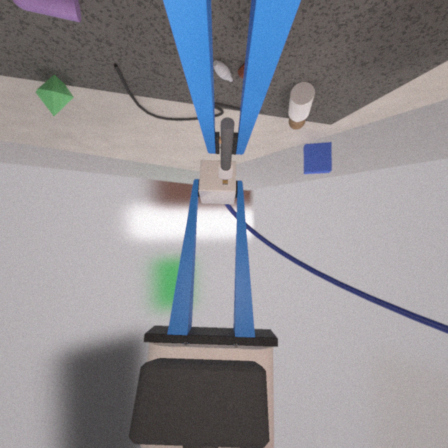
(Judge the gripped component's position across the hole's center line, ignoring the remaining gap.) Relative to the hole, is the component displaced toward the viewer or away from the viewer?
Toward the viewer
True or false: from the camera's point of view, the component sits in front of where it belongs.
True
